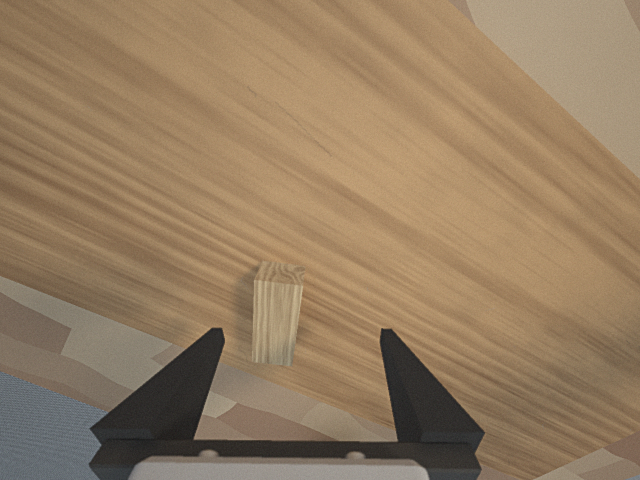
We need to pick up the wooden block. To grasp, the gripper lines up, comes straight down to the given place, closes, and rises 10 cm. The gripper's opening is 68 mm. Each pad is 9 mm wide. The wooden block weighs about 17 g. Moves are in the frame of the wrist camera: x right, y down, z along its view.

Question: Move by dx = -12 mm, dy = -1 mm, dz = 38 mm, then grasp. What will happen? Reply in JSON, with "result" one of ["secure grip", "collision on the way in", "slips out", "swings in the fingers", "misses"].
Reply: {"result": "secure grip"}
